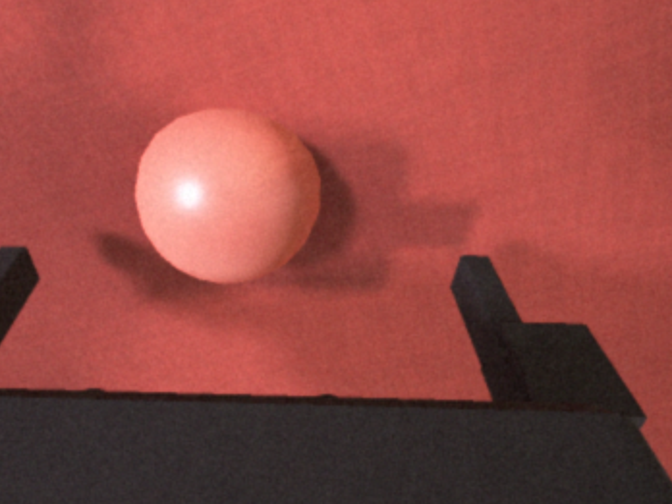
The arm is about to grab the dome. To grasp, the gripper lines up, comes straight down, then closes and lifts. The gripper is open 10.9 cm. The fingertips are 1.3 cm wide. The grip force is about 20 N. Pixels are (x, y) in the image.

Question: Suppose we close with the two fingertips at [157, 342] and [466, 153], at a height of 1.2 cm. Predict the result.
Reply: It slips out as the fingers close.
